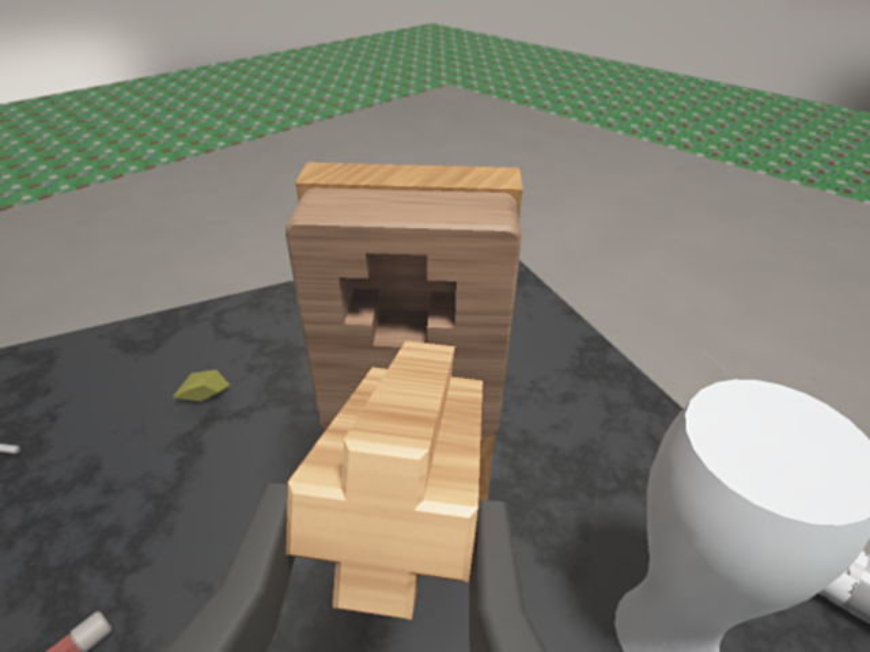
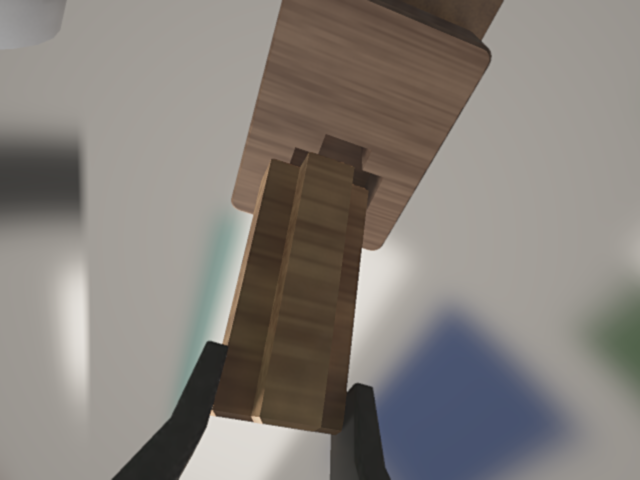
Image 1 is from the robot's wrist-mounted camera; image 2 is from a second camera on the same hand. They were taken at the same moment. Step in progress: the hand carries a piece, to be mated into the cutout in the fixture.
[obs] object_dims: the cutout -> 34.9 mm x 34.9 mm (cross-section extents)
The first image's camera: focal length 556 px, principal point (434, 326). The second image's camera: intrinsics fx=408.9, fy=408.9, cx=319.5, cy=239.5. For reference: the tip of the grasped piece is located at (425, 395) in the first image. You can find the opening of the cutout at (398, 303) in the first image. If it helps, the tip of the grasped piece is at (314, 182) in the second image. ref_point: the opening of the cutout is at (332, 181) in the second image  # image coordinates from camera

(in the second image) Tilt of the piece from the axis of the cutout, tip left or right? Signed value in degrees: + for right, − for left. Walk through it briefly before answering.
Tip at (314, 182)
50 mm back along its center line: (286, 345)
If it were straight, that would be at (300, 303)
The difference has a component of 14.8 px left
At about 4.25 px/mm, that's 14.8 / 4.25 = 3.5 mm
Its rear end leans asin(3.5 / 50) = 4° that way, so its tip points right
=> 4
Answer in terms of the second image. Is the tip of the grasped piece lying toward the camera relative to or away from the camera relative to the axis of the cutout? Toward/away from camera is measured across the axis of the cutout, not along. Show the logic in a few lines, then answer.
The second image: tip at (314, 182), cutout at (332, 181)
The first image: tip at (425, 395), cutout at (398, 303)
Let g be the gap along the axis, d the offset away from the second image's camera, and s the offset to the right in the second image
s ≈ -5.9 mm
In the second image it looks 0.4 mm out along the axis: 0.51 g + 0.86 d + 0.03 s = 0.4
In the first image it looks 24.3 mm out along the axis: 0.6 g - 0.72 d + 0.34 s = 24.3
Solving: g = 26.1 mm, d = -14.8 mm
=> toward
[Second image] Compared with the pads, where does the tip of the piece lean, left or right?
left
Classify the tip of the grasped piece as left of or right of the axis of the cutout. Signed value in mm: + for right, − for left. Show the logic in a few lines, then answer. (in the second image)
Tip at (314, 182), cutout at (332, 181)
Gap along the axis ≈ 26.1 mm
Pushed straight in, it lands at (318, 145)
Its miss has a component of 16.0 px left
Scale that way ≈ 2.7 px/mm
Offset = 16.0 / 2.7 = 5.9 mm
=> -5.9
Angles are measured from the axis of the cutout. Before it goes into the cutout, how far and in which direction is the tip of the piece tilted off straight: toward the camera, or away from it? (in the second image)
26° toward the camera
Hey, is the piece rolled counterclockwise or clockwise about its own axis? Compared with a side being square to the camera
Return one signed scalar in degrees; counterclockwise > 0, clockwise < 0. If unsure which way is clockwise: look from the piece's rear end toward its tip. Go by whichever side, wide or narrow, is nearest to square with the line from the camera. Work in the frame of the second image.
-14
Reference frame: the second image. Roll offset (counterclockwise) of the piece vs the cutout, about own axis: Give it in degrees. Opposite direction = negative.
-3
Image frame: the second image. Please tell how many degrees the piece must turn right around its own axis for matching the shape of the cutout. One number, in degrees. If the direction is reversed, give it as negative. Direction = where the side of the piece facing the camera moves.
-3
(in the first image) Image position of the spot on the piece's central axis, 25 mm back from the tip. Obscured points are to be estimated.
(413, 430)
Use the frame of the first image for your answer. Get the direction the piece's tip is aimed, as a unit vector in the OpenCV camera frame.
[0.09, -0.20, 0.97]
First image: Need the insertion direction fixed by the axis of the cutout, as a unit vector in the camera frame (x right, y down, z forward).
[0.05, -0.62, 0.78]
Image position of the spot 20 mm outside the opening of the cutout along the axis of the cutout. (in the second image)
(330, 211)
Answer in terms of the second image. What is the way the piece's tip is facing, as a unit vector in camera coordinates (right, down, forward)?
[0.14, -0.90, 0.42]
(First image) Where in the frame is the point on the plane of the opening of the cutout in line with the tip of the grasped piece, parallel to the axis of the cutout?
(430, 336)
